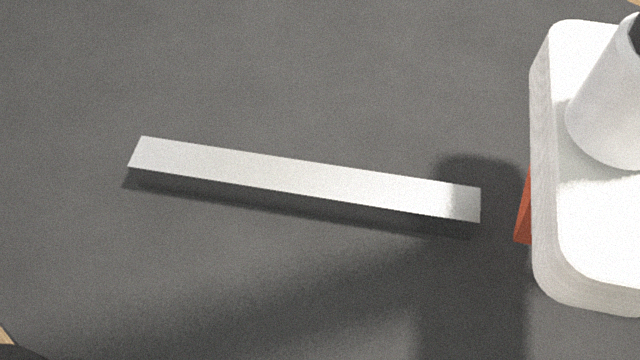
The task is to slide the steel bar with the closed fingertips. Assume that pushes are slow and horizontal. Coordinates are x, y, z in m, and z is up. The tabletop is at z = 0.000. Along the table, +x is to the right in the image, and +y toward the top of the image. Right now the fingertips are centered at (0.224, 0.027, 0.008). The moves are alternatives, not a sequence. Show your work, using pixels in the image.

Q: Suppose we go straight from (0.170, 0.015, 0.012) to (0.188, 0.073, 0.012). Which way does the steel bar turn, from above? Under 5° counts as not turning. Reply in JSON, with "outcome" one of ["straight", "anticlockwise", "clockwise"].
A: Center of mass: (302, 187)
Path: (447, 255) to (461, 179)
Looking along the push, its line passes 0.105 m right of the center of mass.
Pushing on the right turns it counterclockwise.
Answer: {"outcome": "anticlockwise"}

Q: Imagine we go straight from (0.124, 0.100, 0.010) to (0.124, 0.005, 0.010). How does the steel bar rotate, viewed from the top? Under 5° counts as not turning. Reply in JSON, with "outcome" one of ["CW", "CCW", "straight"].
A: Center of mass: (302, 187)
Path: (368, 149) to (376, 270)
Looking along the push, its line passes 0.048 m left of the center of mass.
Pushing on the left turns it clockwise.
Answer: {"outcome": "CW"}

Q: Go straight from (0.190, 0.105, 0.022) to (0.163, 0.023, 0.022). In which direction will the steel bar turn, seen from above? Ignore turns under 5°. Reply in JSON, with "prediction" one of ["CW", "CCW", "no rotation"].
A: Center of mass: (302, 187)
Path: (460, 135) to (438, 237)
Looking along the push, its line passes 0.096 m left of the center of mass.
Pushing on the left turns it clockwise.
Answer: {"prediction": "CW"}
